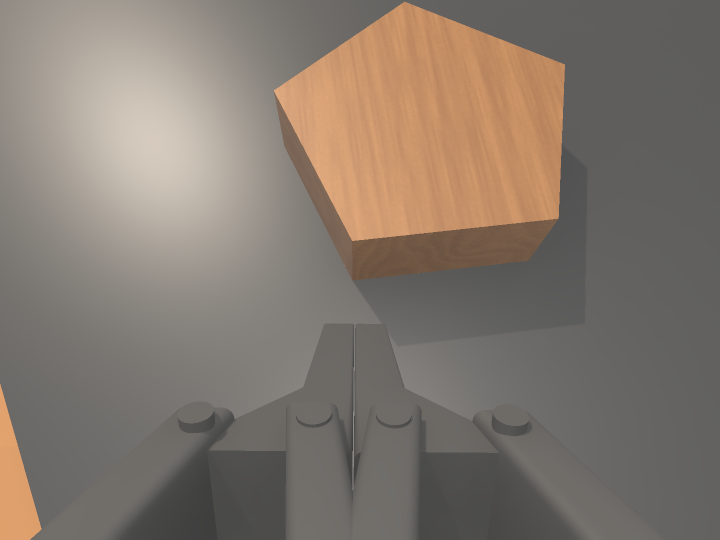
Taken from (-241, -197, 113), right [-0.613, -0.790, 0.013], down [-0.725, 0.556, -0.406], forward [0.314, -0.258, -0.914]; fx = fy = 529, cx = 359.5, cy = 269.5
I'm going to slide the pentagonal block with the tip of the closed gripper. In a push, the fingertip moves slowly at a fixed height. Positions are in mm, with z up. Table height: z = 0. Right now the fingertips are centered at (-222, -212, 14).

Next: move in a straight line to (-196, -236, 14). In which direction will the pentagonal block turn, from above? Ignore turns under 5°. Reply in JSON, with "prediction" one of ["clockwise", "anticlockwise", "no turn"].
{"prediction": "clockwise"}

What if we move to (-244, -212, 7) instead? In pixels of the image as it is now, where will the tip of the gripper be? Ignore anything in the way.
(425, 464)

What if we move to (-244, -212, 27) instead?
(439, 453)

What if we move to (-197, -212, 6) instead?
(283, 283)

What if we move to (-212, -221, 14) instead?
(360, 299)
